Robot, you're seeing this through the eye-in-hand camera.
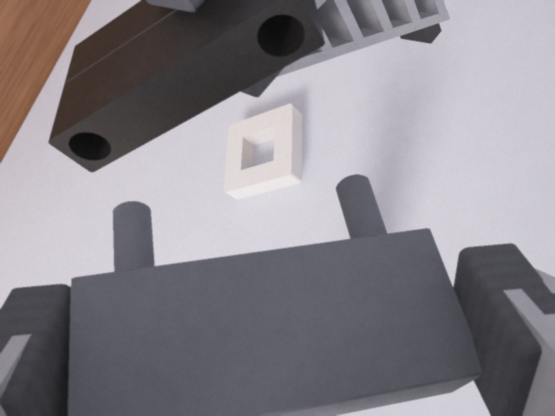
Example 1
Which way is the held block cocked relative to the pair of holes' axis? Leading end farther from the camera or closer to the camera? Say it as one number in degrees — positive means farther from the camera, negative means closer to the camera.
-6
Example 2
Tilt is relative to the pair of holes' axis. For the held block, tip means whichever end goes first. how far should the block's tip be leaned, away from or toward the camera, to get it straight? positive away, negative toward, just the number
+6°
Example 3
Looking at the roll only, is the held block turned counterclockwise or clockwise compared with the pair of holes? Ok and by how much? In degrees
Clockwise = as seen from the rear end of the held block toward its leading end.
Clockwise, 34°
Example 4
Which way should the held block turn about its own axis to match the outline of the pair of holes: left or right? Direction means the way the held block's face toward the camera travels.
Left
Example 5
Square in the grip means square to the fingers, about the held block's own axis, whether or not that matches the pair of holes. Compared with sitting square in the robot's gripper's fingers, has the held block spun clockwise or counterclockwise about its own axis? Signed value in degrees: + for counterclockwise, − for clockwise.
-5
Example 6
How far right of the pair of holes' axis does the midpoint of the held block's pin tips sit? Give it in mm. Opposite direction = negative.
12.8
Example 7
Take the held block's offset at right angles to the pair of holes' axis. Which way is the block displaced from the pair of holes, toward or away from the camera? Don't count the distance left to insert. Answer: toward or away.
away
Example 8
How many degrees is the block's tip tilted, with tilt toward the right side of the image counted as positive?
-7°
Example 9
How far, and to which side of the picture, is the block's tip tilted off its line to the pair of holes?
7° to the left
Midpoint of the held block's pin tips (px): (245, 195)
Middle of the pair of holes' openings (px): (177, 96)
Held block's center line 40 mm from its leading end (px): (284, 403)
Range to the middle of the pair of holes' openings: 9.6 cm
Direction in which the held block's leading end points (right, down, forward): [-0.19, -0.84, 0.50]
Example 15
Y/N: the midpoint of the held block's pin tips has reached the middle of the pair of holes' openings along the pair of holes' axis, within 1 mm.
No
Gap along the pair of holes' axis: 9.9 mm
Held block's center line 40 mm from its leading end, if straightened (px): (257, 400)
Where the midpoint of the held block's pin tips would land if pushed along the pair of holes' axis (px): (243, 159)
